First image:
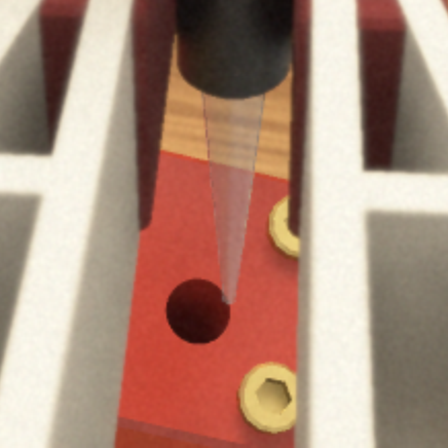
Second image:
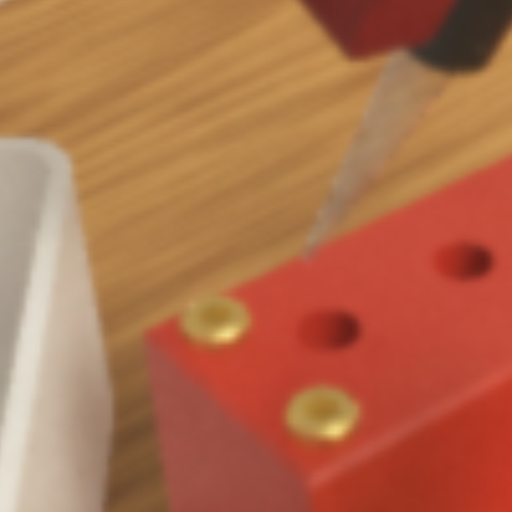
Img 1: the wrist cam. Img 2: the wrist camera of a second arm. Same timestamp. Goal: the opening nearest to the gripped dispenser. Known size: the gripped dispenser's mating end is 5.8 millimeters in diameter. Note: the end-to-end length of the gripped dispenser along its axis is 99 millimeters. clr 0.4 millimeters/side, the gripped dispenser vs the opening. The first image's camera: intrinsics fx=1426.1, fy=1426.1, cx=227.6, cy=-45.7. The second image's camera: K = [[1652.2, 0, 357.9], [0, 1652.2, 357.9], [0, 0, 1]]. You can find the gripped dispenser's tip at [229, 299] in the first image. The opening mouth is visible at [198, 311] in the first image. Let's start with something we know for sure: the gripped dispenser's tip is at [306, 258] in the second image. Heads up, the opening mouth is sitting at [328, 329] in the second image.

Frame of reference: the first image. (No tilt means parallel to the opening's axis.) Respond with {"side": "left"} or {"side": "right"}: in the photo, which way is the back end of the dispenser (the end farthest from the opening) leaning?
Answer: {"side": "left"}
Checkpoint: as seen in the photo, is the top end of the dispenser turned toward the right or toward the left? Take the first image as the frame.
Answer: left
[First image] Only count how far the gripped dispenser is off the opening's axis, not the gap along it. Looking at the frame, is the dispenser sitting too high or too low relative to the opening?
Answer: Too low
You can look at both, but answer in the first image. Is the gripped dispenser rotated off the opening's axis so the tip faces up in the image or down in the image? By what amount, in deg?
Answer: down, 26°
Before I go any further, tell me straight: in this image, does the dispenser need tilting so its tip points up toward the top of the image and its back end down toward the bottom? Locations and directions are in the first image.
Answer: Yes
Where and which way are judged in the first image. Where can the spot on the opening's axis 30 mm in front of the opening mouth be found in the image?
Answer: [256, 228]
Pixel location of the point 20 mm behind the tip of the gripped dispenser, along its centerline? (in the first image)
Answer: [232, 150]
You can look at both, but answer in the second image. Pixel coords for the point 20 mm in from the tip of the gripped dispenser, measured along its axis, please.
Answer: [390, 118]
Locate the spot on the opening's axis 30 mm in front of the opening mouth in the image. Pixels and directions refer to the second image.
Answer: [312, 67]
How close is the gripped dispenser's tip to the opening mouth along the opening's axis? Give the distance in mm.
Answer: 9.3 mm
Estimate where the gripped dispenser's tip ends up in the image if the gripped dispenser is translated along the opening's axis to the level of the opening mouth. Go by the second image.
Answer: [311, 333]
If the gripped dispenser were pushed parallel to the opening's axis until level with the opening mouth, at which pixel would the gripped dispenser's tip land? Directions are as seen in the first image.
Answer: [212, 321]
